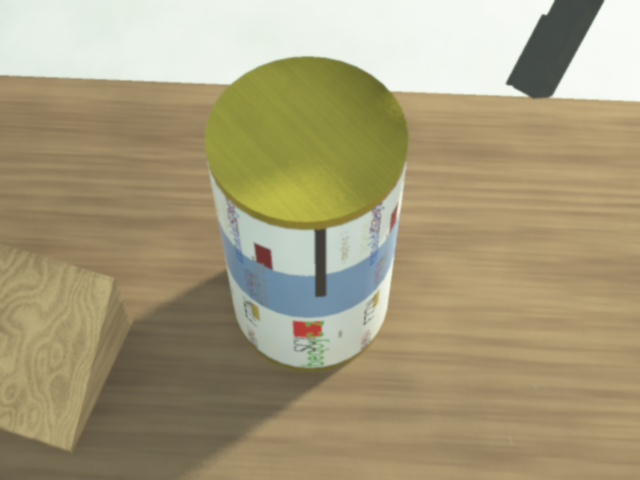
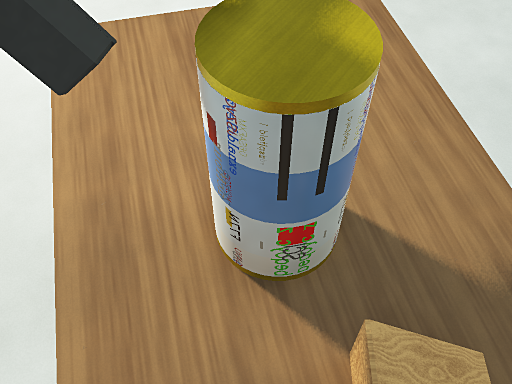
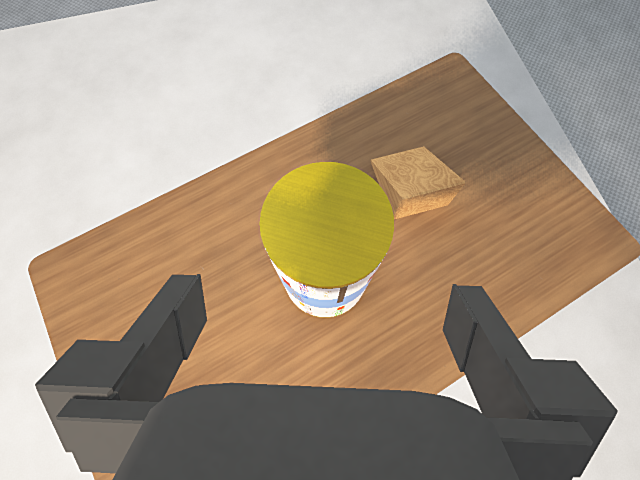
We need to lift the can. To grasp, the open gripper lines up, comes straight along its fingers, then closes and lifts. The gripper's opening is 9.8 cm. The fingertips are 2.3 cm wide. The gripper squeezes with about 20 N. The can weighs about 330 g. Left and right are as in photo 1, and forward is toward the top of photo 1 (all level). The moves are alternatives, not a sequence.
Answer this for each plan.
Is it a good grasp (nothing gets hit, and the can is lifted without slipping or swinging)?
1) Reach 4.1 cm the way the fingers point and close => Yes
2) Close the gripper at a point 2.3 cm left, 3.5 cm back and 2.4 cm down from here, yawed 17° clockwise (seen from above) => Yes
